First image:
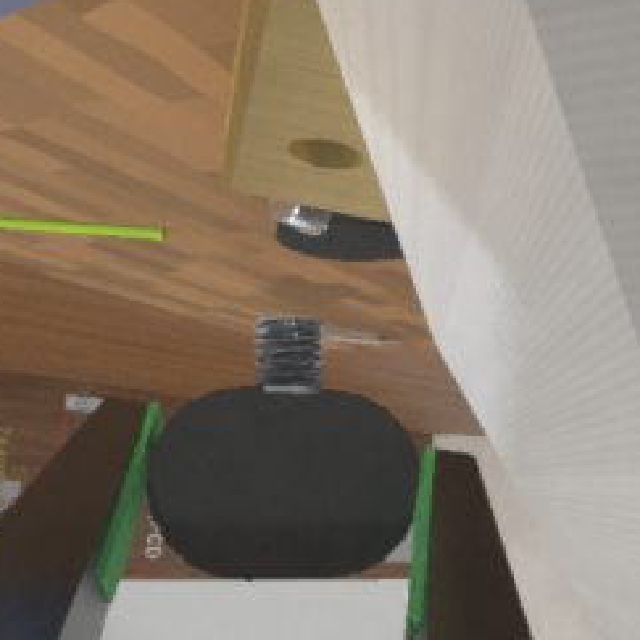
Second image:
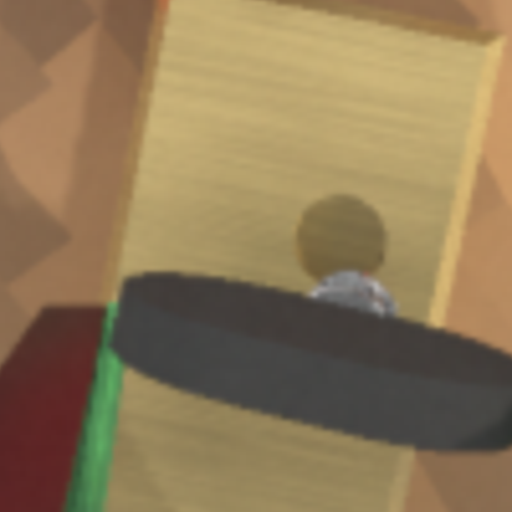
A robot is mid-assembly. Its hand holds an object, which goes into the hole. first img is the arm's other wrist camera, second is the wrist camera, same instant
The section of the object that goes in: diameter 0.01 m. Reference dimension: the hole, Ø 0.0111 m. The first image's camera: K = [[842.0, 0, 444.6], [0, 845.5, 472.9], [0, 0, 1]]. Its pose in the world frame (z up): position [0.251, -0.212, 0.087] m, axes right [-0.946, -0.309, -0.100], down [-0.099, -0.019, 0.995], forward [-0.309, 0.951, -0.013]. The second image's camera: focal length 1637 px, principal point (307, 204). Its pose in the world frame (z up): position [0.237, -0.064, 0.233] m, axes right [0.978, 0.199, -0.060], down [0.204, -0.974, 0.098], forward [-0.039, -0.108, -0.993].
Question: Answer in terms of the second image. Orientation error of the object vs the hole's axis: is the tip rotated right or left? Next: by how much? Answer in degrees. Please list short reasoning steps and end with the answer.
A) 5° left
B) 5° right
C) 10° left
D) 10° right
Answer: Tip at (352, 318)
30 mm back along its center line: (309, 372)
If it were straight, that would be at (340, 377)
The difference has a component of 31.2 px left
At about 11.78 px/mm, that's 31.2 / 11.78 = 2.6 mm
Its tail end leans asin(2.6 / 30) = 5° that way, so its tip points right
Answer: B

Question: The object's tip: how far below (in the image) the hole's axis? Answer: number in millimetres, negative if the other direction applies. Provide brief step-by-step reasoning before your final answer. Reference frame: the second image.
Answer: Tip at (352, 318), hole at (339, 241)
Gap along the axis ≈ 25.4 mm
Pushed straight in, it lands at (359, 282)
Its miss has a component of 41.1 px down in the image
Scale that way ≈ 8.39 px/mm
Offset = 41.1 / 8.39 = 4.9 mm
Answer: +4.9

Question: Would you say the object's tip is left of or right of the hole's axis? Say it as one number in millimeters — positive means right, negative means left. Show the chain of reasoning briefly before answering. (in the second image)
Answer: Tip at (352, 318), hole at (339, 241)
Gap along the axis ≈ 25.4 mm
Pushed straight in, it lands at (359, 282)
Its miss has a component of 19.3 px right
Scale that way ≈ 8.45 px/mm
Offset = 19.3 / 8.45 = 2.3 mm
Answer: +2.3
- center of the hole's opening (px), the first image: (326, 154)
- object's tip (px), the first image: (290, 319)
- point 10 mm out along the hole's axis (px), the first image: (319, 222)
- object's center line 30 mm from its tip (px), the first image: (287, 534)
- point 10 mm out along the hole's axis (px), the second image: (336, 252)
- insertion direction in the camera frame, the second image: [0.06, -0.10, 0.99]
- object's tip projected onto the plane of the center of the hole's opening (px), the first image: (308, 139)
